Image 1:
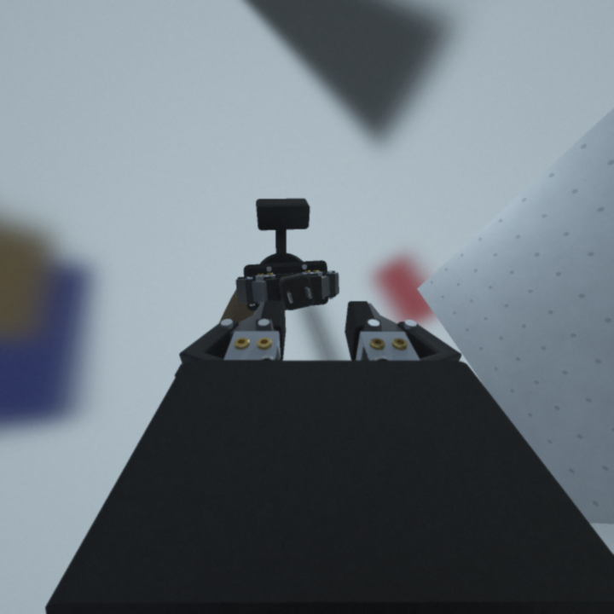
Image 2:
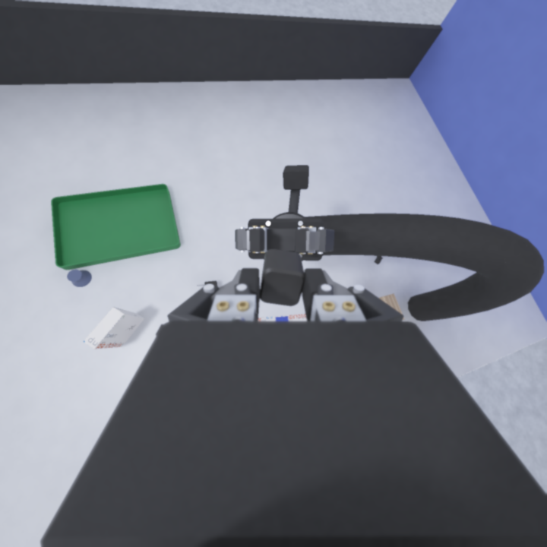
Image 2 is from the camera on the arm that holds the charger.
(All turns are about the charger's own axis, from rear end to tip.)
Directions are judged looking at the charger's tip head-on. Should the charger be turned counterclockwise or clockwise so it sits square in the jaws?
clockwise
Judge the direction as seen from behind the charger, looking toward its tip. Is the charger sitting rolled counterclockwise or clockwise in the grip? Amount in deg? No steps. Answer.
8° clockwise
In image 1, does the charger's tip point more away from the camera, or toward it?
toward
